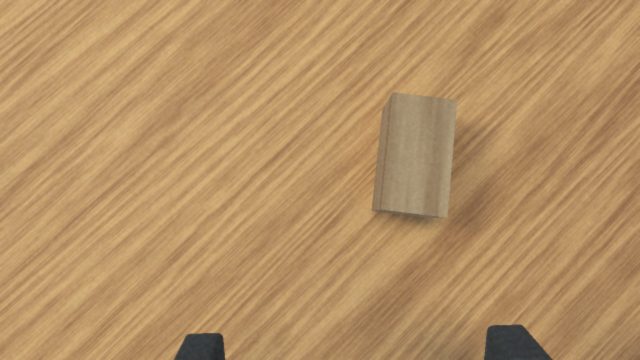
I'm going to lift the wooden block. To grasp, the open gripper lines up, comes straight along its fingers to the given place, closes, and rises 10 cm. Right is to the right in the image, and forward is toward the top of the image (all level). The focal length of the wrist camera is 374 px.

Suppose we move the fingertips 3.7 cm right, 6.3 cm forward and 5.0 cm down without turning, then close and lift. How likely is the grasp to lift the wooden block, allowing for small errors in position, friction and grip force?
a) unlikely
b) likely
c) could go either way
c

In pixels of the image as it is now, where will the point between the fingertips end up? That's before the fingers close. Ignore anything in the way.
(427, 161)

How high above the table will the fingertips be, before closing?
2.6 cm

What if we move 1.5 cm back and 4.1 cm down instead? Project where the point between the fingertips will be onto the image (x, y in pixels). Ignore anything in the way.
(344, 357)

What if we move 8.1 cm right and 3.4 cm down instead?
(560, 321)
